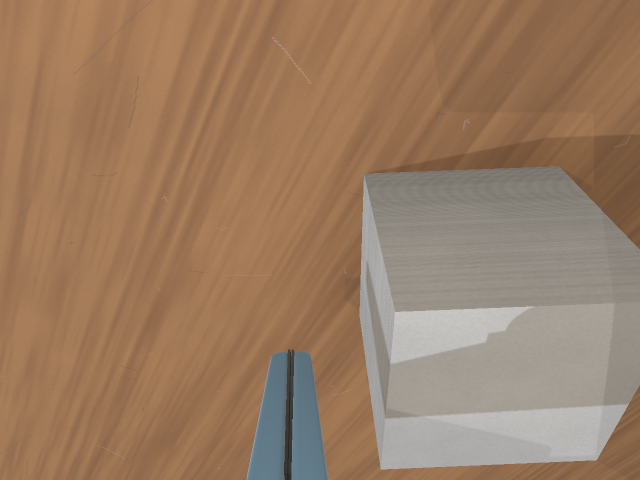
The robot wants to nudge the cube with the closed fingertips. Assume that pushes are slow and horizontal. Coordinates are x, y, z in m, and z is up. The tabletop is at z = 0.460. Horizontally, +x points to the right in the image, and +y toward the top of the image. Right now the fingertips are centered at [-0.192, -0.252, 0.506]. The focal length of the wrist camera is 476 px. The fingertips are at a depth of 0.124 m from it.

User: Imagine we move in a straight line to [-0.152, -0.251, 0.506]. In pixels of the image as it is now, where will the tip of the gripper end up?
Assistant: [445, 353]

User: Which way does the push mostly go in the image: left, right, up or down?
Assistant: right

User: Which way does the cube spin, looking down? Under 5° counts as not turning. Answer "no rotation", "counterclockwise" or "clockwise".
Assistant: no rotation
